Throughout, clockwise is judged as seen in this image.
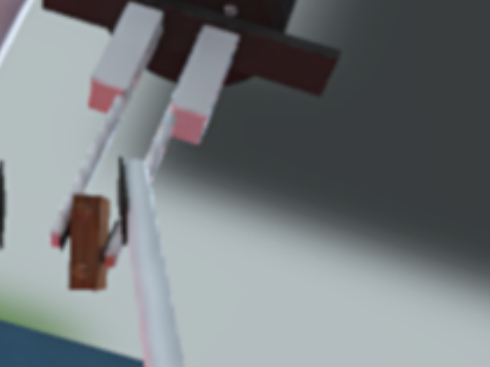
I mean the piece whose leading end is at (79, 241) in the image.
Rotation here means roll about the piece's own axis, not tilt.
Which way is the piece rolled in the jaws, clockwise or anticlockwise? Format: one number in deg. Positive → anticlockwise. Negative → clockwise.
18
